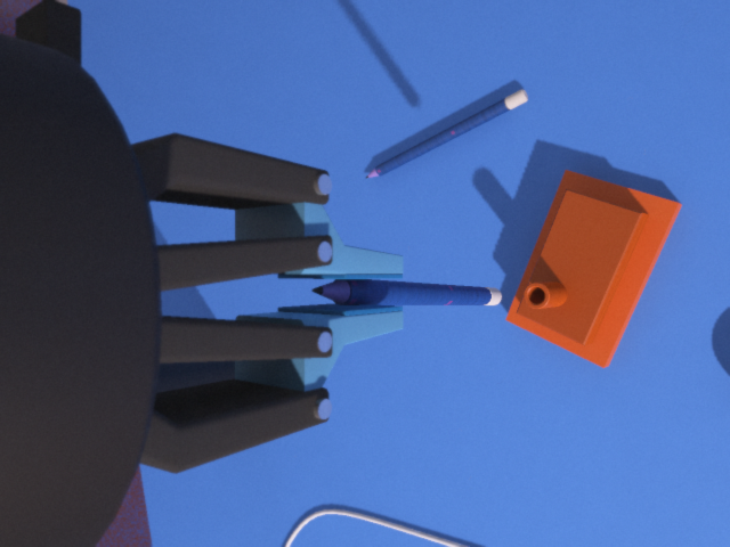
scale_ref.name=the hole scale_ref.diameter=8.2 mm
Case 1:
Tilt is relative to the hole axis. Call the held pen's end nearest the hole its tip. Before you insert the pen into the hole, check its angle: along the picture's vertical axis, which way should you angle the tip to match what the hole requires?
Up
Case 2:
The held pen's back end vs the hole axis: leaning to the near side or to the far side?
near side
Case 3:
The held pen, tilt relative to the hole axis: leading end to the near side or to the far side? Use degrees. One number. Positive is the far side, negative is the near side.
3
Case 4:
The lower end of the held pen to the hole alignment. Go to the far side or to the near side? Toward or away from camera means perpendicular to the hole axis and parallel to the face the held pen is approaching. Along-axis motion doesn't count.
near side
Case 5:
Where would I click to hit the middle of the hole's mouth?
[536, 295]
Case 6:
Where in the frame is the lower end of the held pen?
[494, 296]
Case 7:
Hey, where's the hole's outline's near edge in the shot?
[544, 295]
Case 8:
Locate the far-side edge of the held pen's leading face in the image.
[488, 296]
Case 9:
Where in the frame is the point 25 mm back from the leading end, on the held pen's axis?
[470, 295]
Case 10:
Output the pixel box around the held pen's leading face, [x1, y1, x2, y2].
[488, 290, 500, 302]
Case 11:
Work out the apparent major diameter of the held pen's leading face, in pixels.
13
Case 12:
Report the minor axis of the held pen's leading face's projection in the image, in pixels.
12
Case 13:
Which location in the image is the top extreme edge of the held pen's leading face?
[493, 290]
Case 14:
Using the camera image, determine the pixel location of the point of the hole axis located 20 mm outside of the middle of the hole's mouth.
[519, 296]
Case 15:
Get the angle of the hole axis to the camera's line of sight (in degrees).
21
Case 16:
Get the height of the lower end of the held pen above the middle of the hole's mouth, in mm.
36.5
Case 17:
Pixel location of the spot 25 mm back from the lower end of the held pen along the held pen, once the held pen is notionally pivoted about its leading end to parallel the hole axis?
[467, 298]
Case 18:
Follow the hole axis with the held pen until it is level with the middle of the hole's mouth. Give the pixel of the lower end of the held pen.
[526, 294]
